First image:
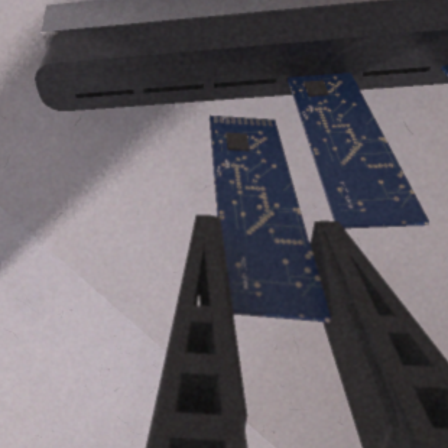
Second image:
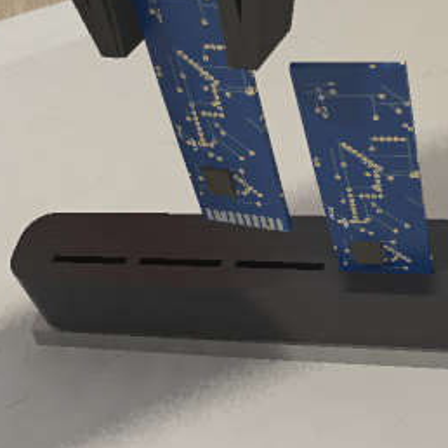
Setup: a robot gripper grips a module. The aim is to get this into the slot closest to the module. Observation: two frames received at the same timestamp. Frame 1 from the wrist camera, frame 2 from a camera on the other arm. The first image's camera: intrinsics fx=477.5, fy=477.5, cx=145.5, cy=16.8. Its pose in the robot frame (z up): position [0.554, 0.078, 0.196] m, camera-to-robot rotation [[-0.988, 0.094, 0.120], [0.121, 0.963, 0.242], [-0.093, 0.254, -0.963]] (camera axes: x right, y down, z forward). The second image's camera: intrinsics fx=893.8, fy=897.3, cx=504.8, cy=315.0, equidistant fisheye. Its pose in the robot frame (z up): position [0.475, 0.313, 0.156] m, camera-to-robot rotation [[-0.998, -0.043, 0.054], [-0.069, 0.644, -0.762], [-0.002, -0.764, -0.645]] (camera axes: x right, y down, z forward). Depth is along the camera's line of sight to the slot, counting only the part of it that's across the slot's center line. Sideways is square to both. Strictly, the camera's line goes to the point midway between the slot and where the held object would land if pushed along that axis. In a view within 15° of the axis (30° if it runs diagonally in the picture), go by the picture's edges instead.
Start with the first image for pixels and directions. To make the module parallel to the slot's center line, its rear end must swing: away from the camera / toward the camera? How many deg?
away, 4 degrees

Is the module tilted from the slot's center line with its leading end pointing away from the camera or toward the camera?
away

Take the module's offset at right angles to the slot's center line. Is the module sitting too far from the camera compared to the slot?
Yes

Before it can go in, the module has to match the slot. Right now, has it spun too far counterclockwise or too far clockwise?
clockwise

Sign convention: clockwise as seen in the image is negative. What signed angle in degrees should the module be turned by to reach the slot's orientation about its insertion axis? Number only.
9
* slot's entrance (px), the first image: [245, 83]
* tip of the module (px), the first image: [241, 118]
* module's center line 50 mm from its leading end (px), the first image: [264, 245]
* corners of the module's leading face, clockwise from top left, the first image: [209, 114], [275, 118], [274, 122], [209, 118]
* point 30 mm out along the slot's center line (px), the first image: [256, 141]
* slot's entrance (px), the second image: [279, 265]
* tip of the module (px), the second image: [247, 223]
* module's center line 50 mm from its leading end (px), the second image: [193, 39]
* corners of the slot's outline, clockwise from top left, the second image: [236, 260], [325, 263], [323, 270], [234, 267]
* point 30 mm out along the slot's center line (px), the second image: [249, 179]
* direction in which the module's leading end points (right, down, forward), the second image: [0.02, 0.63, 0.78]
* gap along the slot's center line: 17.2 mm
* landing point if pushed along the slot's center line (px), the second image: [265, 270]
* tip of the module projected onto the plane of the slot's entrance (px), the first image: [236, 87]

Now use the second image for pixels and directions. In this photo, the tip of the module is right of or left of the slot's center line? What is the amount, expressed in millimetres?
left, 3.6 mm

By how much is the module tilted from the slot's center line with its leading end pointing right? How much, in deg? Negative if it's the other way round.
-2
